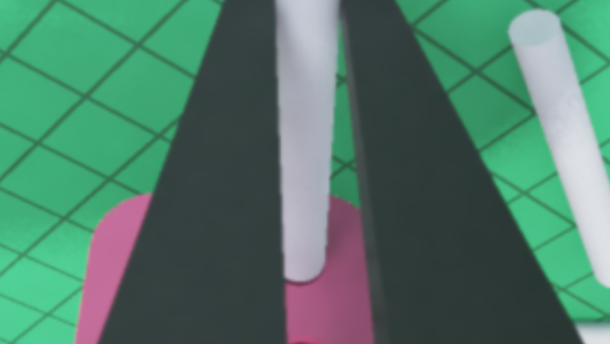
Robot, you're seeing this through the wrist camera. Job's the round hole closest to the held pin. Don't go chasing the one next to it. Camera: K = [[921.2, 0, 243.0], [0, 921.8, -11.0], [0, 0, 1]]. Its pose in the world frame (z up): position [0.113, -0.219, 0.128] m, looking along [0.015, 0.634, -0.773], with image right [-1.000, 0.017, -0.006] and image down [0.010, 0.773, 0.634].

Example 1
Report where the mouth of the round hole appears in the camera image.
x=298, y=262

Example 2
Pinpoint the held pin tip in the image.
x=299, y=259

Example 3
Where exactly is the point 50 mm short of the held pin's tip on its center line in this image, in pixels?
x=305, y=56

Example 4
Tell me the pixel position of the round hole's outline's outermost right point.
x=325, y=263

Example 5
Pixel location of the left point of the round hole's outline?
x=271, y=260

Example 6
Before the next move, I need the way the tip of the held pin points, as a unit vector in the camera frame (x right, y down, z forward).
[0.02, 0.77, 0.63]

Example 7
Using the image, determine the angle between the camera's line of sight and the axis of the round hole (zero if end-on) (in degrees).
34°

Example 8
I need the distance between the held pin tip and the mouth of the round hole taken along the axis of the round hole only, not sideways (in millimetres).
1 mm

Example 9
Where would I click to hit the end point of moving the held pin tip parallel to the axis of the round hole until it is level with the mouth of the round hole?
x=299, y=262

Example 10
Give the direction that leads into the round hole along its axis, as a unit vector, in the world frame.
[0.00, 1.00, 0.00]

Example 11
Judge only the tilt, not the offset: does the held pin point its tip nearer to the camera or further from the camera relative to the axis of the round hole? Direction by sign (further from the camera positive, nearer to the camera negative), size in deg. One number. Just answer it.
0

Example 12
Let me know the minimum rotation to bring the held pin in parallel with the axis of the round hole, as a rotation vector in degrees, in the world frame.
[0, 0, 0]
